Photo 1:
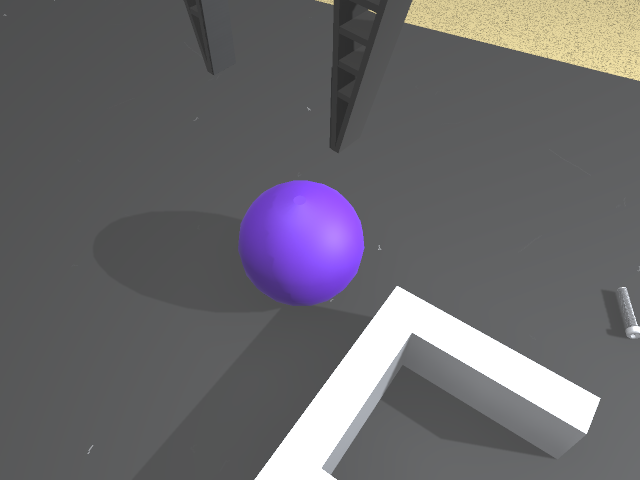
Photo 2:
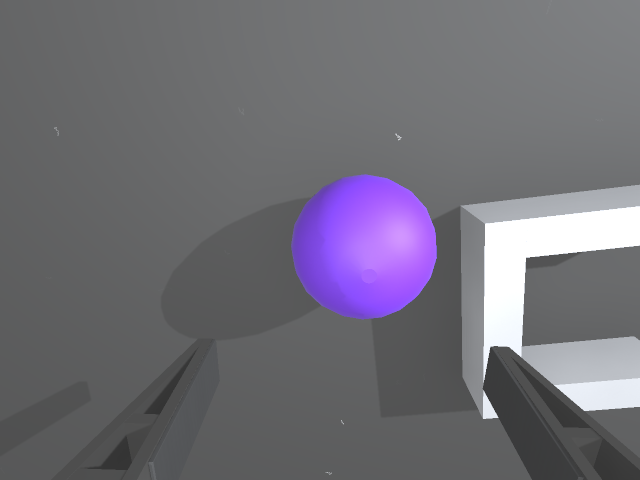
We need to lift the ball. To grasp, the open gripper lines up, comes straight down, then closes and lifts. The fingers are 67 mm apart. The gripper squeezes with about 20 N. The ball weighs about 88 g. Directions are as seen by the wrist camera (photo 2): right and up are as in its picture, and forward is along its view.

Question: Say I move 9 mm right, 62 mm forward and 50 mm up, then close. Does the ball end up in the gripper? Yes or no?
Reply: No
